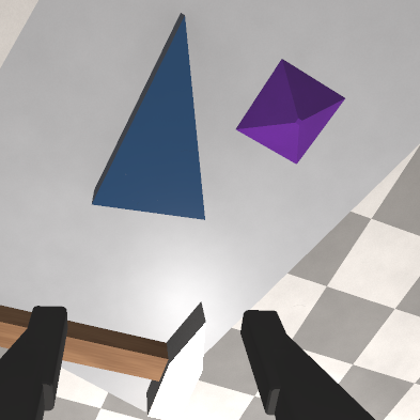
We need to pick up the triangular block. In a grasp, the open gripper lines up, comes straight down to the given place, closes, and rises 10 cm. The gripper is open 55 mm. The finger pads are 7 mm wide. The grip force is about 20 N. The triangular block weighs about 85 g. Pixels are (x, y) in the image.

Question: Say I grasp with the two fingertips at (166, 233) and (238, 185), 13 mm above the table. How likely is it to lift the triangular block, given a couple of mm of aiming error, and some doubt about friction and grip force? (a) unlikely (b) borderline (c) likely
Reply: b
